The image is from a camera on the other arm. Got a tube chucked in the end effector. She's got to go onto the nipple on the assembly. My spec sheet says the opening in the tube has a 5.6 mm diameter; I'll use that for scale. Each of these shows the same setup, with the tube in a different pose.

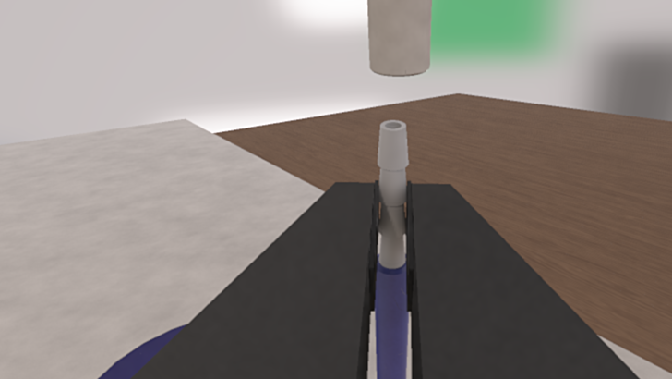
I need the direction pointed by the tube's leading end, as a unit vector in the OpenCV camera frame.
[0.02, 0.83, 0.56]

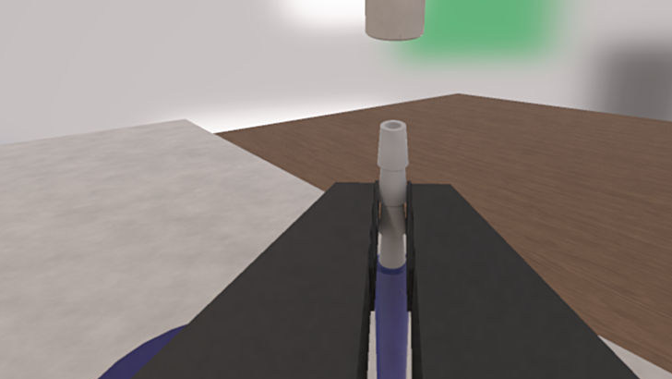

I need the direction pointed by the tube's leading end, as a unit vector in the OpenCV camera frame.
[-0.01, 0.80, 0.61]

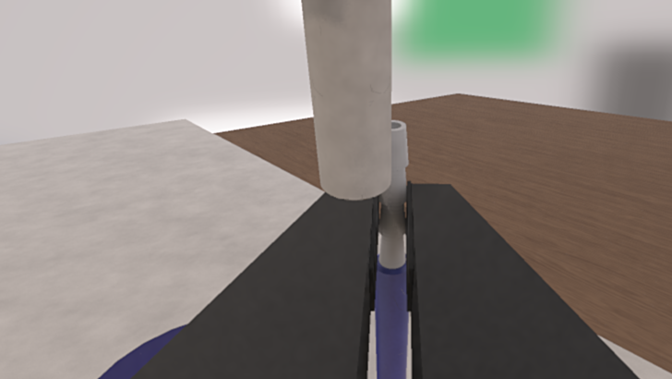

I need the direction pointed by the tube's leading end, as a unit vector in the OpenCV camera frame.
[0.00, 0.80, 0.60]

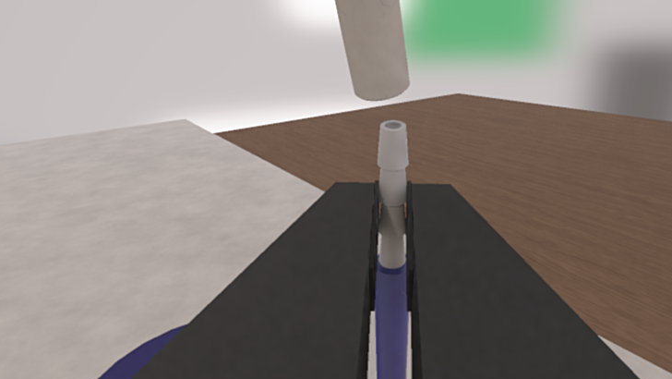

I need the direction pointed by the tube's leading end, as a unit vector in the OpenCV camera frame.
[0.15, 0.73, 0.67]

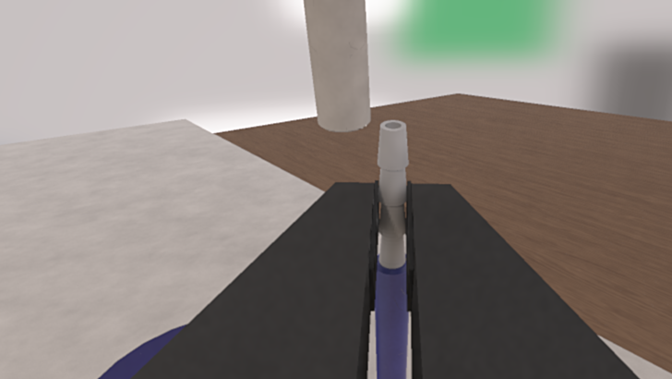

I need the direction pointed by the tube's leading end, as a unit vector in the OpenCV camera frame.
[0.01, 0.78, 0.62]

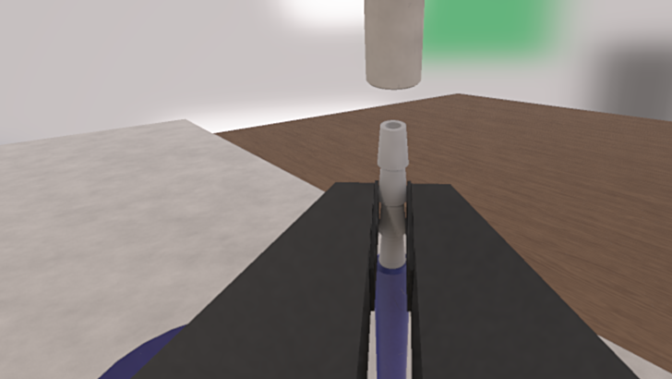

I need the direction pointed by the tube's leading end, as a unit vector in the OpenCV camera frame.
[0.00, 0.80, 0.60]

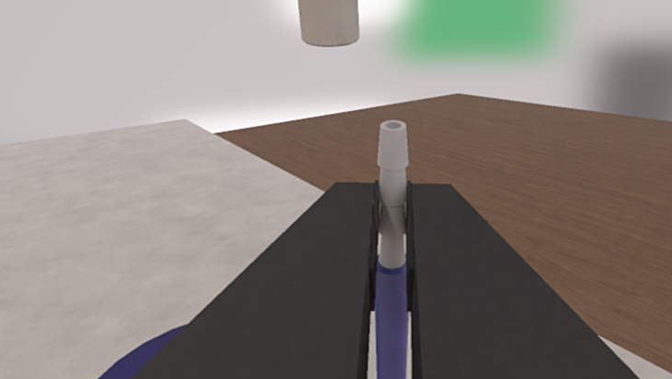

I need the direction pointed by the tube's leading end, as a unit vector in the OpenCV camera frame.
[0.00, 0.80, 0.60]

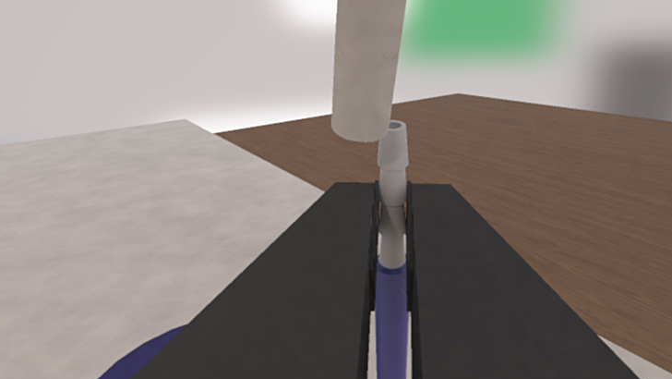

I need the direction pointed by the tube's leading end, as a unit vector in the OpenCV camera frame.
[-0.13, 0.73, 0.67]
